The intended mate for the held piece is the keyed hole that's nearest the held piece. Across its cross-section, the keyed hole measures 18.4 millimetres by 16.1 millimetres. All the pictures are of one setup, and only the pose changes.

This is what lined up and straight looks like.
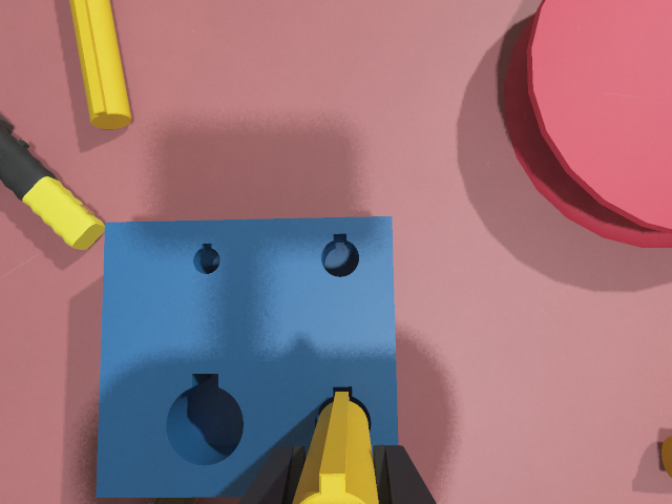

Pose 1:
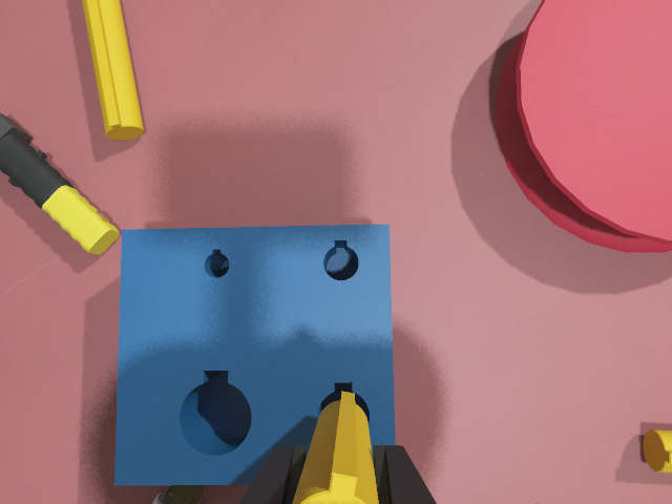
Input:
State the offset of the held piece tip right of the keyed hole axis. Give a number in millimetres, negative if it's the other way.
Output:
0.0

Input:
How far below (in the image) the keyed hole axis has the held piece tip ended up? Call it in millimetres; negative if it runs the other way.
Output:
-0.5

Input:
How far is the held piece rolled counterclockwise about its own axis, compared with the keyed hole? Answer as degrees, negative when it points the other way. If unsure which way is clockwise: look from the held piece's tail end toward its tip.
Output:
-11

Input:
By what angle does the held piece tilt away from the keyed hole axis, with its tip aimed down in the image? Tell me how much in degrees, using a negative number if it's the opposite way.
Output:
0

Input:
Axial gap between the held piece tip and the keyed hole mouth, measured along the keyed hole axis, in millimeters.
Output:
Can't tell exactly when looking along the axis: probably 4 to 22 mm. A side view would help.

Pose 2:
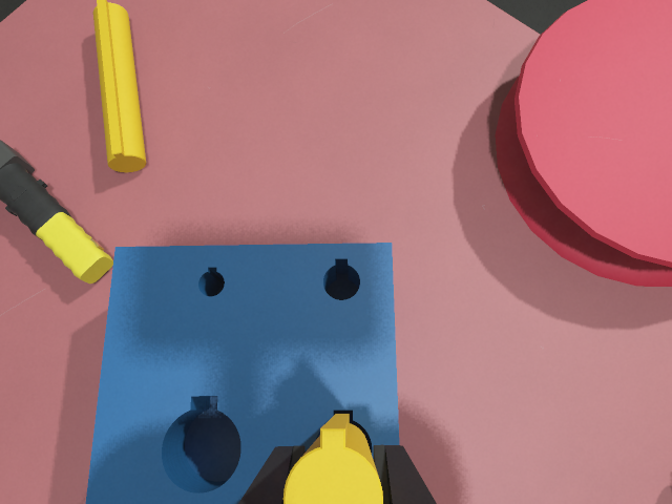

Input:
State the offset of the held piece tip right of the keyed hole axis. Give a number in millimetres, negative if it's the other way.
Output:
-0.1

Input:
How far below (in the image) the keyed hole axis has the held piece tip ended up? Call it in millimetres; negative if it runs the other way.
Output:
0.0

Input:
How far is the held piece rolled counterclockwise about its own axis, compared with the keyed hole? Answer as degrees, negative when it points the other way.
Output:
0

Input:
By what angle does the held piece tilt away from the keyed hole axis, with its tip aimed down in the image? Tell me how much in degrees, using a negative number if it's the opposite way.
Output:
0

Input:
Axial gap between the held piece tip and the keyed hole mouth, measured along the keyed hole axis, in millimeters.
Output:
Can't tell exactly when looking along the axis: probably 0 to 8 mm. A side view would help.
